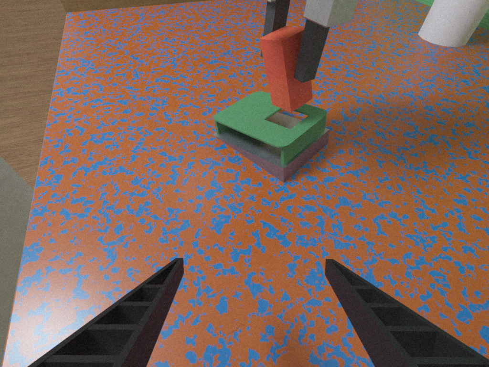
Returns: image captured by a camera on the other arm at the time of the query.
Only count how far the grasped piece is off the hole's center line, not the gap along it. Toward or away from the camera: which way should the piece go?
Toward the camera
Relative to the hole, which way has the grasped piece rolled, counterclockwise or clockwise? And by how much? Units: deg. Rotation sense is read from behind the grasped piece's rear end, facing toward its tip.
clockwise, 11°
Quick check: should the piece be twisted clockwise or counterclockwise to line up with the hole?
counterclockwise
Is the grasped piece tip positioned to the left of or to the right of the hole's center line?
right
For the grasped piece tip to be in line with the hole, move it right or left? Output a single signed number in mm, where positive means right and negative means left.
-4
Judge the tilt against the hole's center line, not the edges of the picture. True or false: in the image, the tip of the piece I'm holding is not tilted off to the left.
True
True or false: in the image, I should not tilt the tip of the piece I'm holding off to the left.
False
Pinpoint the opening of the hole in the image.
x=286, y=116
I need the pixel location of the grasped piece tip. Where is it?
x=291, y=101
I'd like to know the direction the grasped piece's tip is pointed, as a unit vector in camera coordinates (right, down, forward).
[0.24, 0.70, 0.68]
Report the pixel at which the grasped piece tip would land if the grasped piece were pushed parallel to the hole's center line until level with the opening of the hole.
x=291, y=114
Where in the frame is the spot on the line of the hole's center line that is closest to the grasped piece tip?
x=286, y=103
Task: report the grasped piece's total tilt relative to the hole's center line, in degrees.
8°
